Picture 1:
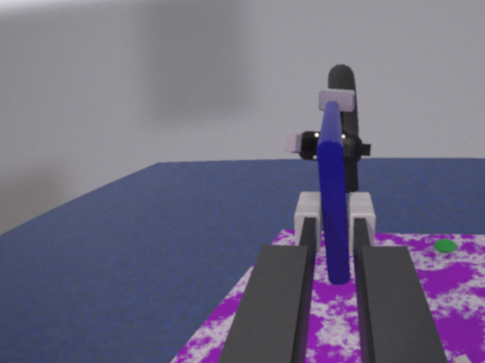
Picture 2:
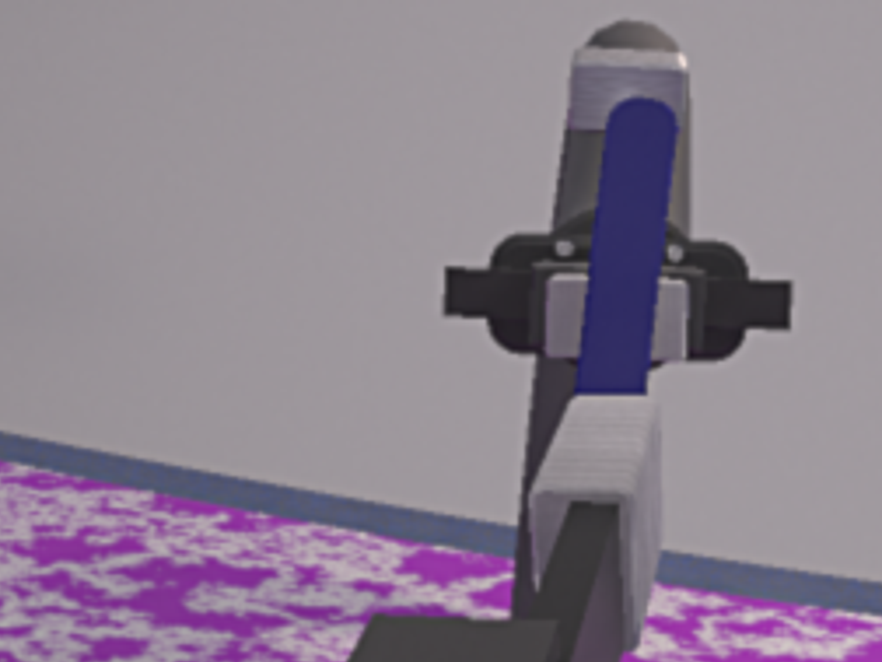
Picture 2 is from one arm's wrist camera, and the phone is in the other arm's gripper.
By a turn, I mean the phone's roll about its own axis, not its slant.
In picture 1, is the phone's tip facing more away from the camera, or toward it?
away
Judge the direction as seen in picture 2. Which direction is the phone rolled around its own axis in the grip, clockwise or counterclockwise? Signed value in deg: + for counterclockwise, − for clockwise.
-4
